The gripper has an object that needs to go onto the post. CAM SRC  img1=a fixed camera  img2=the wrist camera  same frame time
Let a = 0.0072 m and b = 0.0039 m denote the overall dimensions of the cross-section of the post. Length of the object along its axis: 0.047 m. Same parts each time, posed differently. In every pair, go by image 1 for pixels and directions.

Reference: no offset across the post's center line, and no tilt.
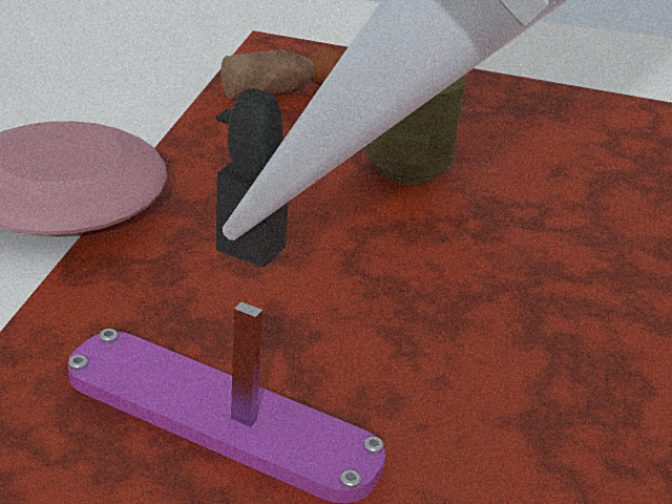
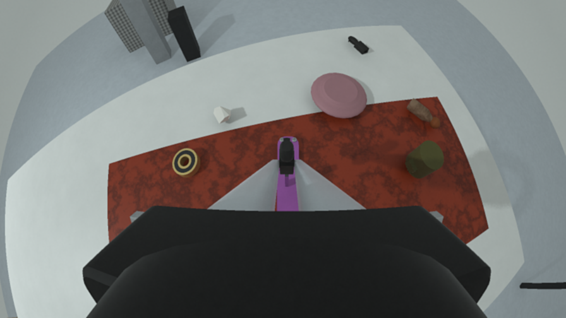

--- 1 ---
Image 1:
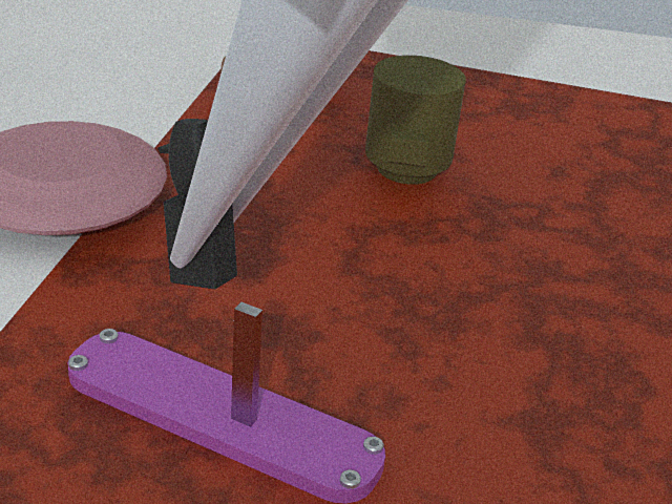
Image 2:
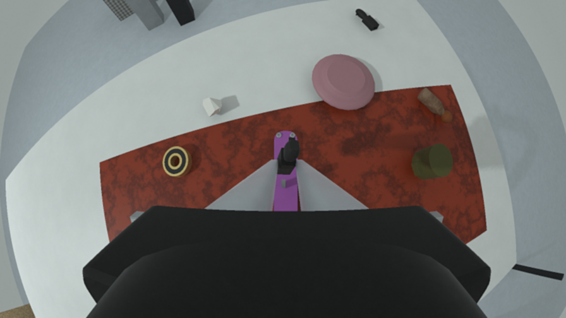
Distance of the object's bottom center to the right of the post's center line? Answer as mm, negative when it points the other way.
-13.0
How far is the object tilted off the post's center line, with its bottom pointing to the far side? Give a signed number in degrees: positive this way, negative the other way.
-16
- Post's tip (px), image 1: [248, 309]
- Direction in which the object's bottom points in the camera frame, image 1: [0.03, 0.95, 0.32]
